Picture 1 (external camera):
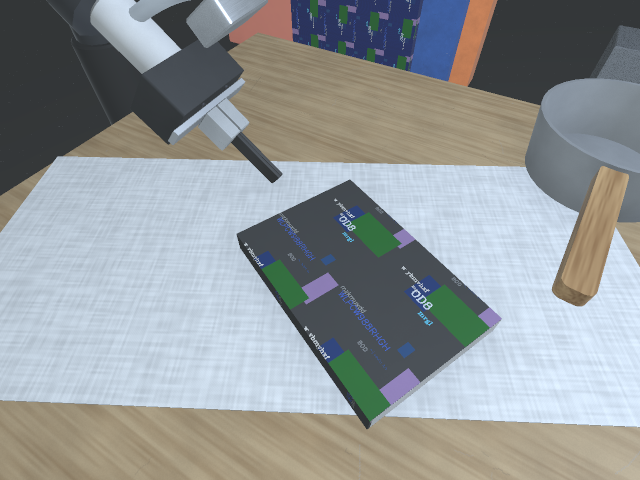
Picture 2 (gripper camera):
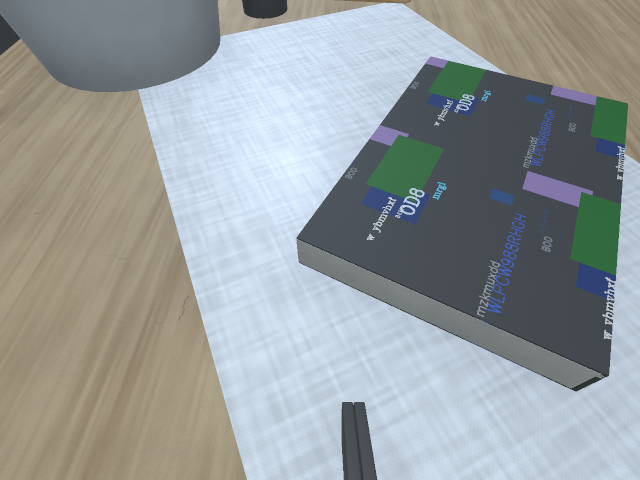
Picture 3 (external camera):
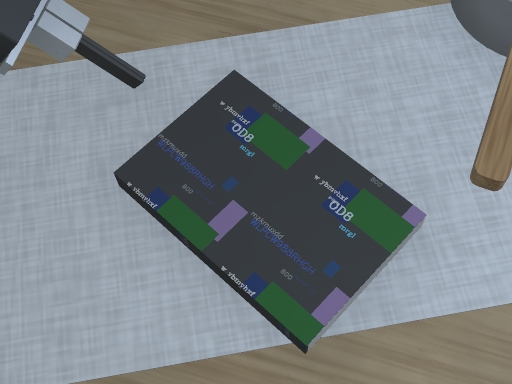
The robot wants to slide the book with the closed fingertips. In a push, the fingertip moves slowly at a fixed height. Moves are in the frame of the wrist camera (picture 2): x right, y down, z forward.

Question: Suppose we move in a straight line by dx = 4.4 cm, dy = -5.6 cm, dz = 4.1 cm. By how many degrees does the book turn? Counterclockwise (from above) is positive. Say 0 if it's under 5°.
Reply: 0
